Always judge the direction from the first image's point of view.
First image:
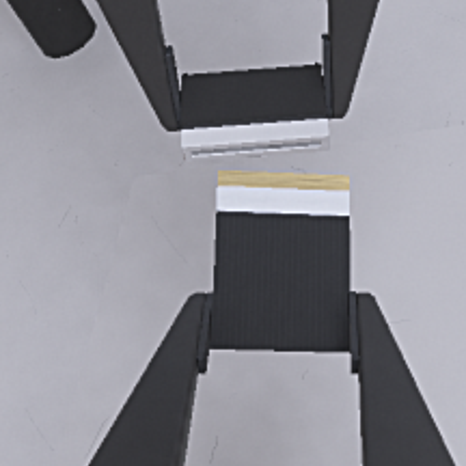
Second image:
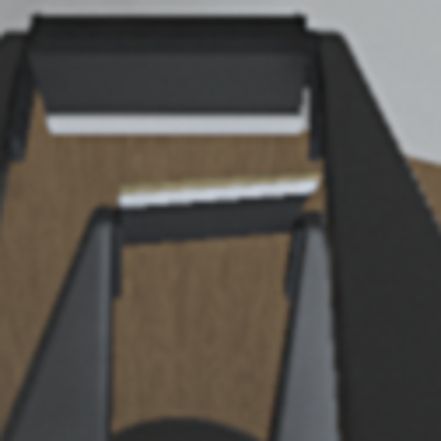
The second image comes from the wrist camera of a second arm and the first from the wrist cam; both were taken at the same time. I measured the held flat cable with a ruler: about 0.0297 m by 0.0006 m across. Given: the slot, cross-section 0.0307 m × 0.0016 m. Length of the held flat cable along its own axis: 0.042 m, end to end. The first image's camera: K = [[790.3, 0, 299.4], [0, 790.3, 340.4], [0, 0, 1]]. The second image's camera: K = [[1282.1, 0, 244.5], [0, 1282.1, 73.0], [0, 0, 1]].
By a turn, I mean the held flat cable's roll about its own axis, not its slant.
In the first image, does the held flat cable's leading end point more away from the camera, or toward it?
Away

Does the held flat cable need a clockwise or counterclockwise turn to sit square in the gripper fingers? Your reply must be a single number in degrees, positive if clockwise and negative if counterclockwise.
-6
